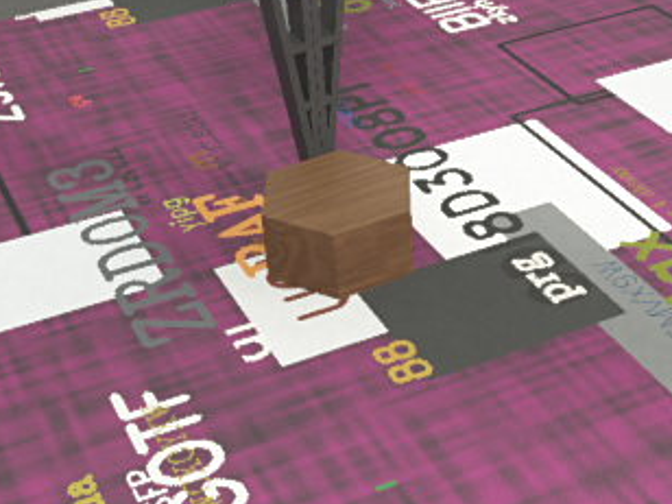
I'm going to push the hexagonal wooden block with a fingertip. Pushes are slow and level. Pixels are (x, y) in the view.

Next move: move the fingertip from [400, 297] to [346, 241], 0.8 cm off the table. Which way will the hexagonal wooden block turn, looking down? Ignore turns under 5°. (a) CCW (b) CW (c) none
c
